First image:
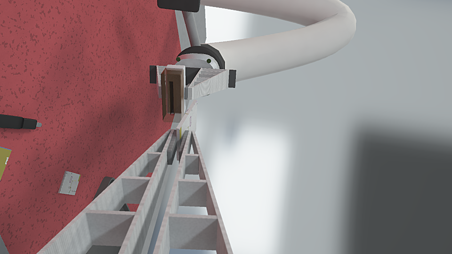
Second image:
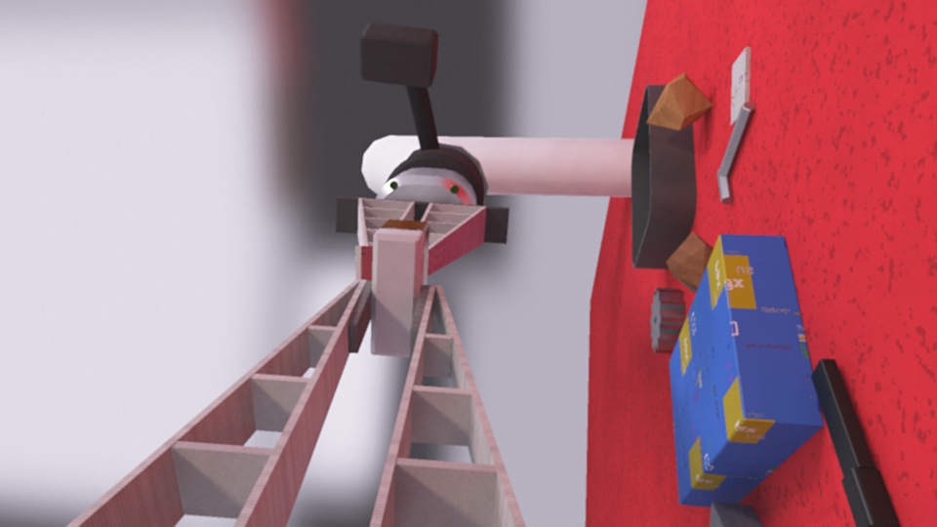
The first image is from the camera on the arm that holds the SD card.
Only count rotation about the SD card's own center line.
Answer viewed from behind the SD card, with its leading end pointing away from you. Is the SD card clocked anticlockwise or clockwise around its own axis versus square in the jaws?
Clockwise
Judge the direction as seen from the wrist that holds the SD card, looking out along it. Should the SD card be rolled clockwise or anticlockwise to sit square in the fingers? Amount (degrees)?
Anticlockwise, 2 degrees
